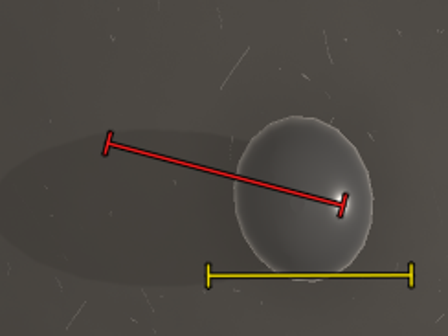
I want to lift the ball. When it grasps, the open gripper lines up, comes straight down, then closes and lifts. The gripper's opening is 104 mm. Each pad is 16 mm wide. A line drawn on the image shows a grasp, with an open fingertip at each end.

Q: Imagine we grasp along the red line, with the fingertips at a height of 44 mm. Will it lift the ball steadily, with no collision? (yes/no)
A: no
